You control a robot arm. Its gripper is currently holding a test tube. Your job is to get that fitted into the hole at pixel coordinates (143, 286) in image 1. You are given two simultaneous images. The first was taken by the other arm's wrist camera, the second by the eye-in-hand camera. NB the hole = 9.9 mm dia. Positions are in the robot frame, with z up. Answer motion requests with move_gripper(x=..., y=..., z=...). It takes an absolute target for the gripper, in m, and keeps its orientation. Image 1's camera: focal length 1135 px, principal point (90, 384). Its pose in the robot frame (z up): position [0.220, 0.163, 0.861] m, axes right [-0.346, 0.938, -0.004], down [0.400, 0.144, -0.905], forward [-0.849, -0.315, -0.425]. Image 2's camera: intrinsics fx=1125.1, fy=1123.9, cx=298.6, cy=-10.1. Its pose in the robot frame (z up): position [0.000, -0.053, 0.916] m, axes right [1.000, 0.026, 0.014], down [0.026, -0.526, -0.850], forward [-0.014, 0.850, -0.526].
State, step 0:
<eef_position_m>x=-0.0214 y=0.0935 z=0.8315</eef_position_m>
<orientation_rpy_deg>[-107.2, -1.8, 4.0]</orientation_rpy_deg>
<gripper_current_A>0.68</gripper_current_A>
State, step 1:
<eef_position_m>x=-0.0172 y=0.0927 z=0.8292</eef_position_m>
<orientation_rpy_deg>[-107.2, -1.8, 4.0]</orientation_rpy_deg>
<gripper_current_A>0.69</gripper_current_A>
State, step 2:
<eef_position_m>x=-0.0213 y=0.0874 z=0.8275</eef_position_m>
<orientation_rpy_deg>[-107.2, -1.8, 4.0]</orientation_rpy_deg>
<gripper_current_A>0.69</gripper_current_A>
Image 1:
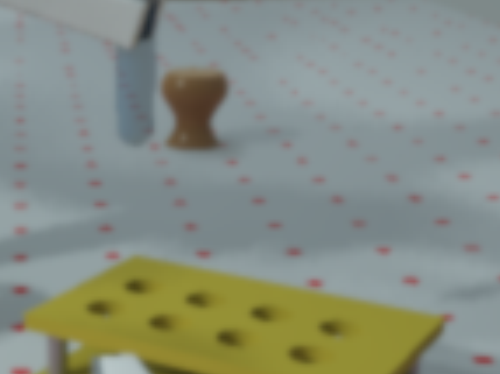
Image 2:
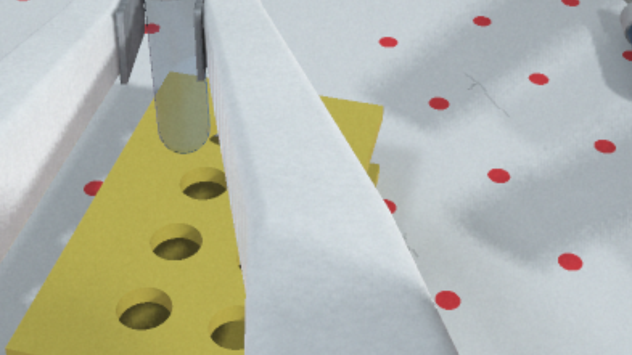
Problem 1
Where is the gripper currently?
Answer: x=-0.0213 y=0.0874 z=0.8275
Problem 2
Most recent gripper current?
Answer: 0.69 A
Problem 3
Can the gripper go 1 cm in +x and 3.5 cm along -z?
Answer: move_gripper(x=-0.0113, y=0.0874, z=0.7925)
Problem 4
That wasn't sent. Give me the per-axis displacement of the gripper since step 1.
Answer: x=-0.0041 y=-0.0053 z=-0.0017
